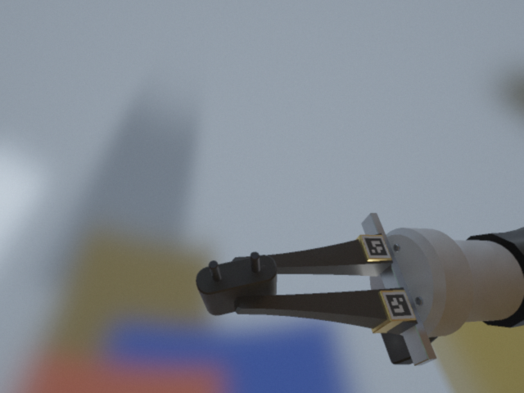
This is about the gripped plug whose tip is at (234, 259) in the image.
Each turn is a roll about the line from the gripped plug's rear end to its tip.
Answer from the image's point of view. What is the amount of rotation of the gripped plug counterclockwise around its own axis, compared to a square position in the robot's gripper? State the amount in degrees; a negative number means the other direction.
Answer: 4
